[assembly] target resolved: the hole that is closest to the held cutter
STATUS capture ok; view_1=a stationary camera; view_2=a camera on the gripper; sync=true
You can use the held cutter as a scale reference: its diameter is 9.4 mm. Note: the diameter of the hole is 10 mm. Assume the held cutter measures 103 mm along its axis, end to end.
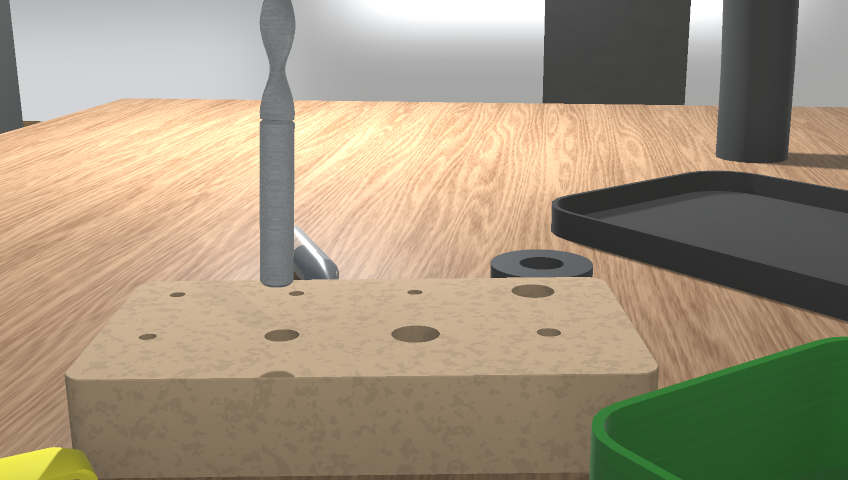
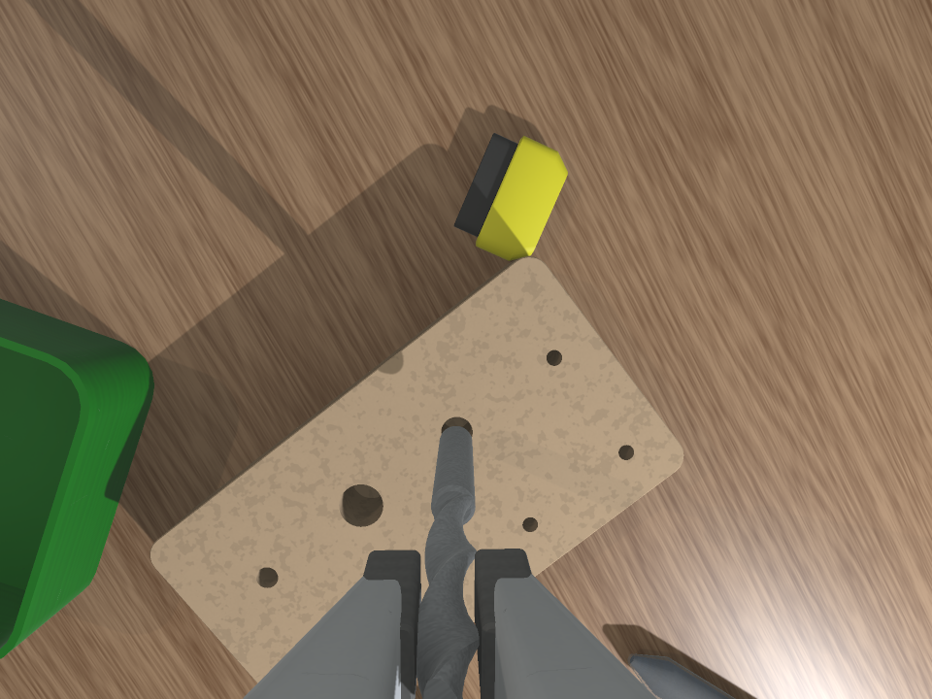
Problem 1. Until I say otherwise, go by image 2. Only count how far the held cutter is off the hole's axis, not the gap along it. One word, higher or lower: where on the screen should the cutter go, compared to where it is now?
lower
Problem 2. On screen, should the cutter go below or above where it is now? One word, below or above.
below
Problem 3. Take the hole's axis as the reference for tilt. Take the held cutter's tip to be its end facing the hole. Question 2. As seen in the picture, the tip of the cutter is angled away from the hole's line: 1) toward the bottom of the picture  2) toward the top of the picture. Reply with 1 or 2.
2
